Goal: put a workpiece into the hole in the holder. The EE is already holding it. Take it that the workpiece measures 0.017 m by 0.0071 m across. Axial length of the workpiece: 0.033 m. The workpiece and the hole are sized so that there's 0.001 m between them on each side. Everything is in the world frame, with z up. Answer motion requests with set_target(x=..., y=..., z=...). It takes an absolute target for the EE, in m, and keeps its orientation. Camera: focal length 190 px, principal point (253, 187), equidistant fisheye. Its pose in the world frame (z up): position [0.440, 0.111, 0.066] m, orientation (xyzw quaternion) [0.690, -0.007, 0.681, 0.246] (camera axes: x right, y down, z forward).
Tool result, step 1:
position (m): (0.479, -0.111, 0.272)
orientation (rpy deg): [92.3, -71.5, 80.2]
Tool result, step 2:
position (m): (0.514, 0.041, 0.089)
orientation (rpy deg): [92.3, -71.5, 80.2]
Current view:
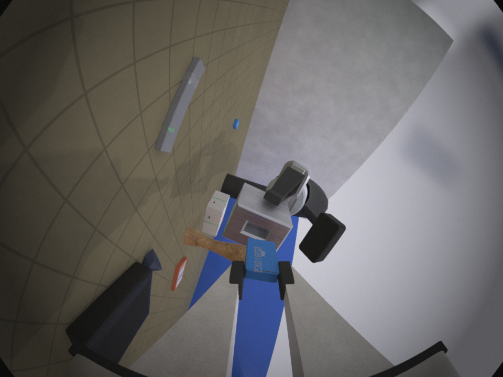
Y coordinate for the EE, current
0.041 m

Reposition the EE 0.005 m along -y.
set_target(x=0.514, y=0.036, z=0.089)

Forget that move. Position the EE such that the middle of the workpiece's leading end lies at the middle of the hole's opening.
set_target(x=0.540, y=0.032, z=0.088)
